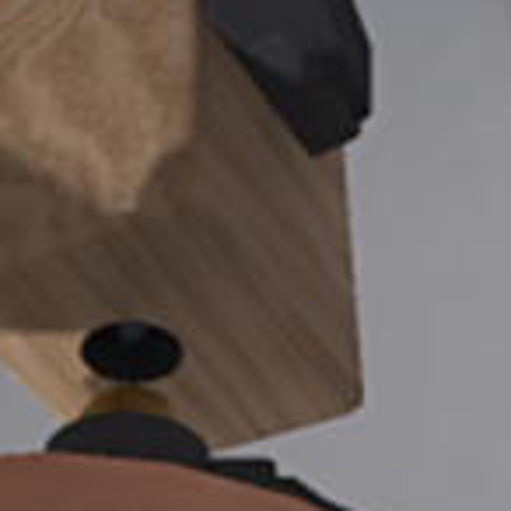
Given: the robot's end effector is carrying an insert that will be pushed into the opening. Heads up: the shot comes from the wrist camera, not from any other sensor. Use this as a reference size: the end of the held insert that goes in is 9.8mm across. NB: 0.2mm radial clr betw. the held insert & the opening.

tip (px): (129, 409)
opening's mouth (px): (131, 353)
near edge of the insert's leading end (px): (130, 384)
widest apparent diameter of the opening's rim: 105 px
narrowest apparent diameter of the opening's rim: 63 px
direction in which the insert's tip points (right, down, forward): [0.01, -0.76, 0.65]
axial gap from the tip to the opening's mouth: 6.5 mm
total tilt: 0°
